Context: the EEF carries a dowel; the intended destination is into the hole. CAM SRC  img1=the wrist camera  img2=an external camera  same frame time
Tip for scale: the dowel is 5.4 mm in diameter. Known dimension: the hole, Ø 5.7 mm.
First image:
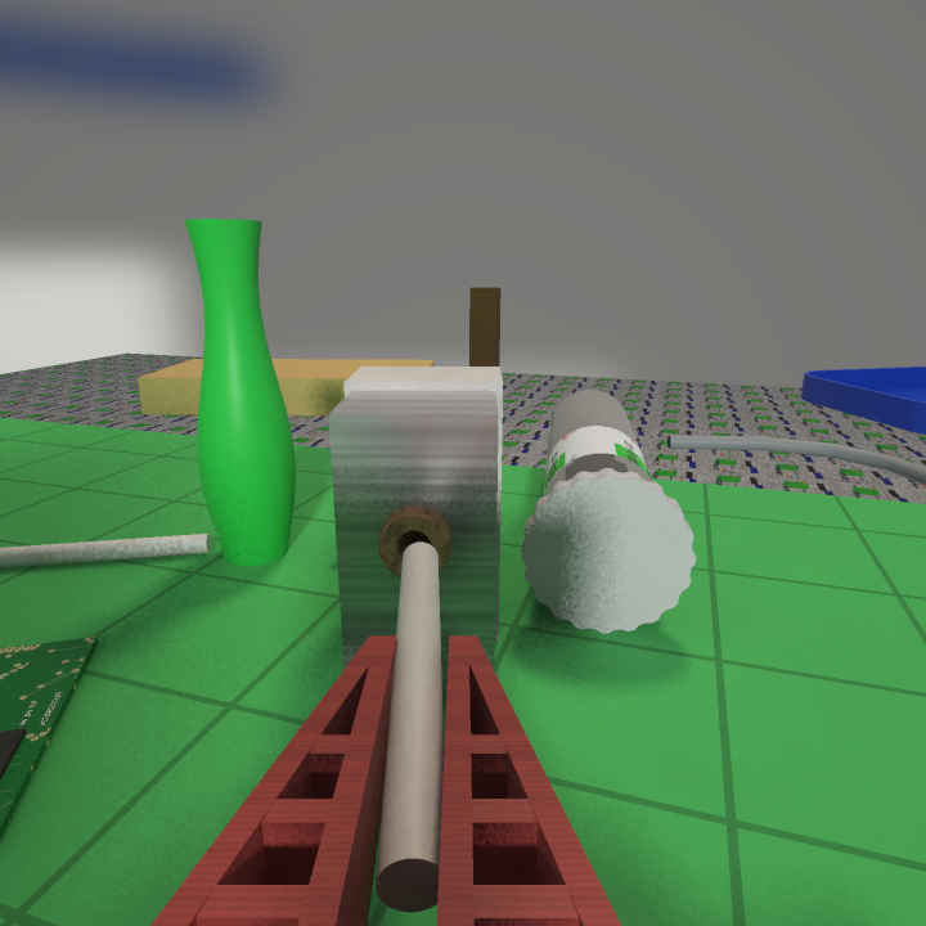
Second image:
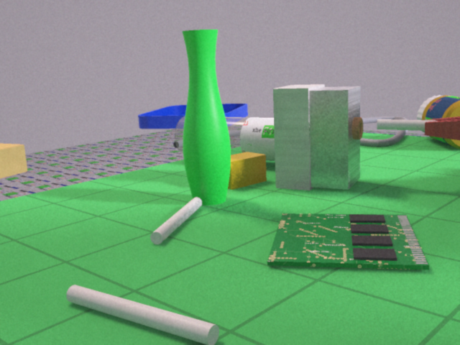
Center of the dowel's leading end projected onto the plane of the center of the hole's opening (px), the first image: (424, 536)
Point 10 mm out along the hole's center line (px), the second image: (380, 128)
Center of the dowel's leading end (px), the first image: (420, 558)
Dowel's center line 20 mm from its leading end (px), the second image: (417, 125)
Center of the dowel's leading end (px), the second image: (377, 124)

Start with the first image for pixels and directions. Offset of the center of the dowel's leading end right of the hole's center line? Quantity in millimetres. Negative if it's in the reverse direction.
+1.3

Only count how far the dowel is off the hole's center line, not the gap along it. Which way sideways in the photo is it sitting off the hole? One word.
right

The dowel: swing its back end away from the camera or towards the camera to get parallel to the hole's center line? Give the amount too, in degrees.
Towards, 1°
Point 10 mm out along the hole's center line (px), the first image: (407, 575)

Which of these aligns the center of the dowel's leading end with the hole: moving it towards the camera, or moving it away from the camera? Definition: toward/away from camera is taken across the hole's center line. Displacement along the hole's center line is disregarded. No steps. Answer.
Away
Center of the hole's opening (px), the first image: (413, 548)
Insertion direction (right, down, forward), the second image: [-0.90, -0.05, 0.44]
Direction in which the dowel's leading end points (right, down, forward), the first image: [-0.05, -0.32, 0.95]
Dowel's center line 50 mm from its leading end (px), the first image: (413, 841)
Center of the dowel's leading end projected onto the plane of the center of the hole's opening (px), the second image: (361, 124)
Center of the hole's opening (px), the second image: (361, 128)

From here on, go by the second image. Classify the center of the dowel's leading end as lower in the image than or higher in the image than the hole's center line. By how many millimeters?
Higher, 2.4 mm

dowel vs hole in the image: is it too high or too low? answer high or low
high
